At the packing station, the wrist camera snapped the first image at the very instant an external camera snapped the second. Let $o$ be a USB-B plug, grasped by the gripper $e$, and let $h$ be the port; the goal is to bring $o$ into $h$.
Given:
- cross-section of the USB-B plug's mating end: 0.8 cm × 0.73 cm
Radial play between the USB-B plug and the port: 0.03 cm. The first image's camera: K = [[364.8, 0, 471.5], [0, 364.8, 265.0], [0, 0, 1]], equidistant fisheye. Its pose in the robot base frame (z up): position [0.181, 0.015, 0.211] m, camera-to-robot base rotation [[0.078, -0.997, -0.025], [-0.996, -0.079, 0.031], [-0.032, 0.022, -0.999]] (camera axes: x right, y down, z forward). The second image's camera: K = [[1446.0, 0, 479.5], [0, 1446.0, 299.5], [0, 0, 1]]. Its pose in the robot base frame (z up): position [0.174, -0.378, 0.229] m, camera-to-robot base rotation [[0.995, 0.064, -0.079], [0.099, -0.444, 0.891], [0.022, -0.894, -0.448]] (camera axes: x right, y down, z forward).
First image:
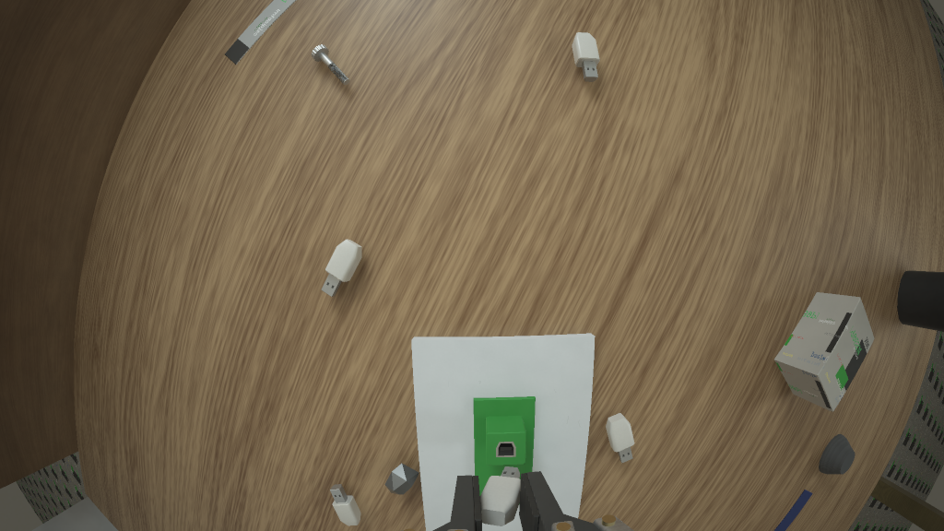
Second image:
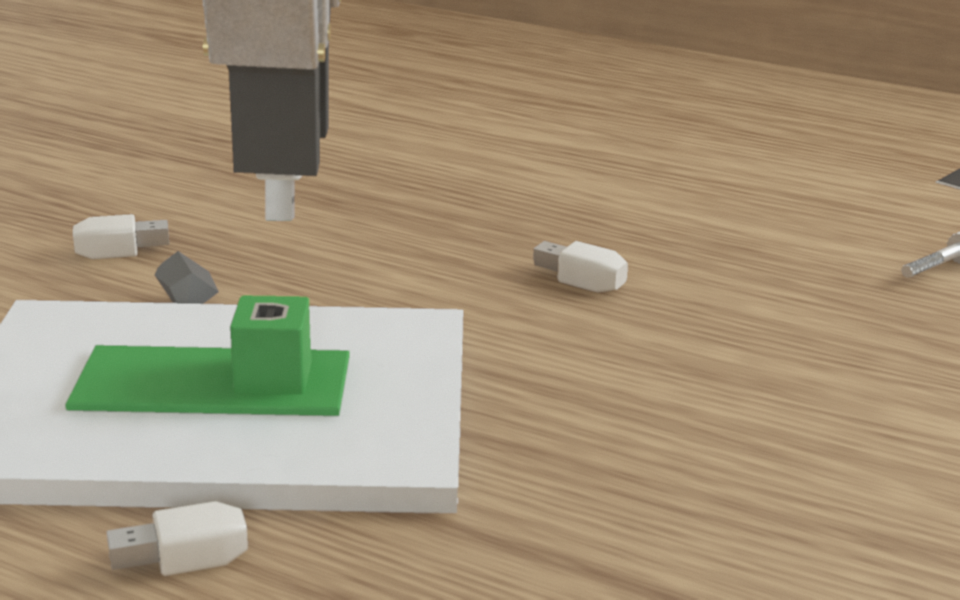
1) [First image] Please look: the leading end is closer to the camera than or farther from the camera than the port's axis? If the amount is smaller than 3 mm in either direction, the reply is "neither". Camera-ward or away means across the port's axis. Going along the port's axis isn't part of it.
Closer
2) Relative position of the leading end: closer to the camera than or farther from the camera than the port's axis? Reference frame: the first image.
Closer
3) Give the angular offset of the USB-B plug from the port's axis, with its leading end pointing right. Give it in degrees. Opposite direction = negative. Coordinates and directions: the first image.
+15
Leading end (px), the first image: (511, 473)
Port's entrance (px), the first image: (506, 449)
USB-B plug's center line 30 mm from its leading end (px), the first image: (495, 511)
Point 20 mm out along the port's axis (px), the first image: (508, 469)
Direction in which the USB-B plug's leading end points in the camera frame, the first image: [0.30, -0.02, 0.95]
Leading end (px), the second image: (280, 219)
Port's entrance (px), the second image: (270, 311)
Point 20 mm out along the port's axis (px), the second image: (267, 249)
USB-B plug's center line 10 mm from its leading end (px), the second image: (280, 184)
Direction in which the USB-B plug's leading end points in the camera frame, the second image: [-0.03, 0.98, 0.19]
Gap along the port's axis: 30 mm
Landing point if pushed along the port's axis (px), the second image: (284, 313)
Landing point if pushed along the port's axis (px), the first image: (507, 442)
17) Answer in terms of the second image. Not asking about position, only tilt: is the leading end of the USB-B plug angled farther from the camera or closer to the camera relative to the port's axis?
Closer
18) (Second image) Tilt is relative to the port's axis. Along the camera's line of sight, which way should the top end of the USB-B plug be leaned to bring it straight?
Toward the camera
